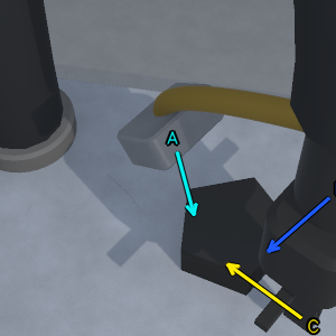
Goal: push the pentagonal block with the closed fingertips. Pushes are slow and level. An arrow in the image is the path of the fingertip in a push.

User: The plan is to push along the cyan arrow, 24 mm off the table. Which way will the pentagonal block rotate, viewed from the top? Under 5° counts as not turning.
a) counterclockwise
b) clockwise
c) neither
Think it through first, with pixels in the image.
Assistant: The push goes from [177, 153] to [193, 214].
In the image, it goes mostly down.
The center of mass is at [232, 233]. Projected to the push's height, it's at [232, 227].
The push's line passes left of the center of mass.
Pushing down, left of the center of mass, turns it counterclockwise.
Answer: a
